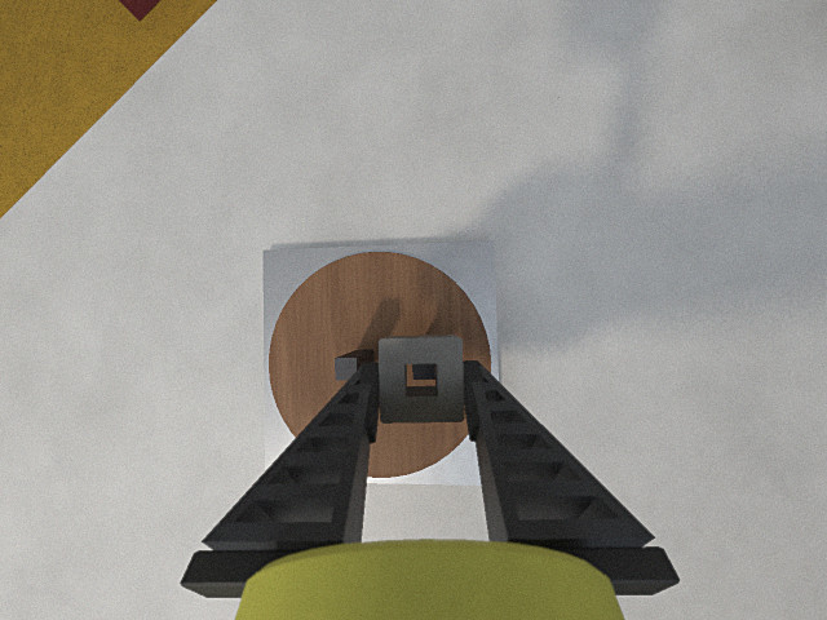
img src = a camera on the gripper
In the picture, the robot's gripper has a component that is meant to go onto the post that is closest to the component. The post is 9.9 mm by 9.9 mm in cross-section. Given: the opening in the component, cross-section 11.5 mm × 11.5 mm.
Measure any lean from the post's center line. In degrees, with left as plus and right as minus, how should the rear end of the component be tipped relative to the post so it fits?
+3°
